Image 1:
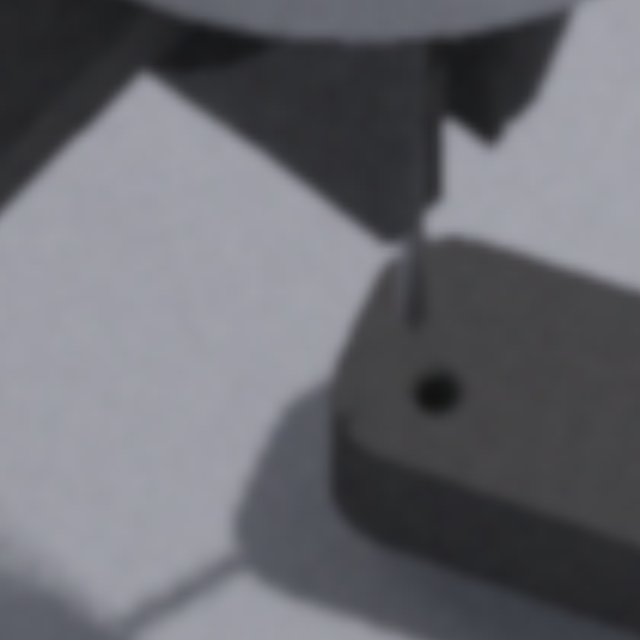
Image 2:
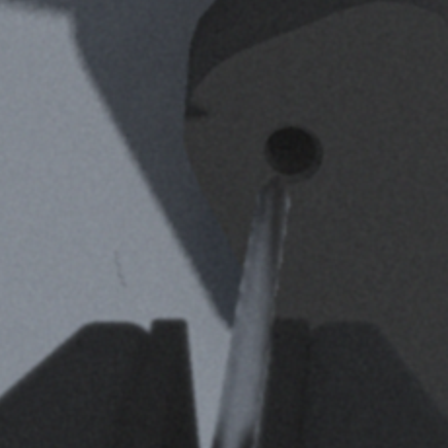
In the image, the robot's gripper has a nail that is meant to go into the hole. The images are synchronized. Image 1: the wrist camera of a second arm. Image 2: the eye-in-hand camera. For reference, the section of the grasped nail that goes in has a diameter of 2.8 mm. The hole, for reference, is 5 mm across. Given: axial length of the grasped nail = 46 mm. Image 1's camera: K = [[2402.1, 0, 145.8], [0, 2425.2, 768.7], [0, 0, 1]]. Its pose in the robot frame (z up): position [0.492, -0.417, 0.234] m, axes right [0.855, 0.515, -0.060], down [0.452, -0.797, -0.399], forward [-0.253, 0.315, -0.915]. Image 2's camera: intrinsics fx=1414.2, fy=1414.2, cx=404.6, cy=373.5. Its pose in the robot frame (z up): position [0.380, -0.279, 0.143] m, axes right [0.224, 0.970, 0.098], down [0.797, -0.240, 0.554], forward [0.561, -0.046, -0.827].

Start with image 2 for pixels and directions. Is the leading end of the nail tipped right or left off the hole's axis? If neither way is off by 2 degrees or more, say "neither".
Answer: Right
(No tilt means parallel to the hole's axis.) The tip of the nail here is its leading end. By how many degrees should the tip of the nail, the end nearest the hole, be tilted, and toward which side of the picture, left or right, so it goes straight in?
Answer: 6° to the left
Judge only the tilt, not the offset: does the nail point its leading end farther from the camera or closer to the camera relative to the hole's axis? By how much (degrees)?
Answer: 1 degree closer
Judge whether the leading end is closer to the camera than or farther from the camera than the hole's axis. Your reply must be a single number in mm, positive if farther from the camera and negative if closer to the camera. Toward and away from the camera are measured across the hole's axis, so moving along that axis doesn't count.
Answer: -2.3
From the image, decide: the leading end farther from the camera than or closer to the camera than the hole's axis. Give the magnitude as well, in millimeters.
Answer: 2.3 mm closer
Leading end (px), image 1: [414, 333]
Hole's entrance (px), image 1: [436, 391]
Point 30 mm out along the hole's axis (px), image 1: [452, 214]
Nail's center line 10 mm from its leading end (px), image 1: [413, 281]
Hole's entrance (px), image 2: [290, 154]
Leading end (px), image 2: [276, 177]
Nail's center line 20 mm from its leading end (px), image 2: [257, 295]
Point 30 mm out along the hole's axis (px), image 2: [302, 318]
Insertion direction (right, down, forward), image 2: [-0.10, -0.55, 0.83]
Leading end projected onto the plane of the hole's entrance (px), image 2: [274, 132]
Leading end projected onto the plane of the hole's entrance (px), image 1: [410, 386]
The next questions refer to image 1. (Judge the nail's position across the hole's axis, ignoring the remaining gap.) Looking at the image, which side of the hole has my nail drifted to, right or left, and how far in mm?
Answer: Left, 2.7 mm
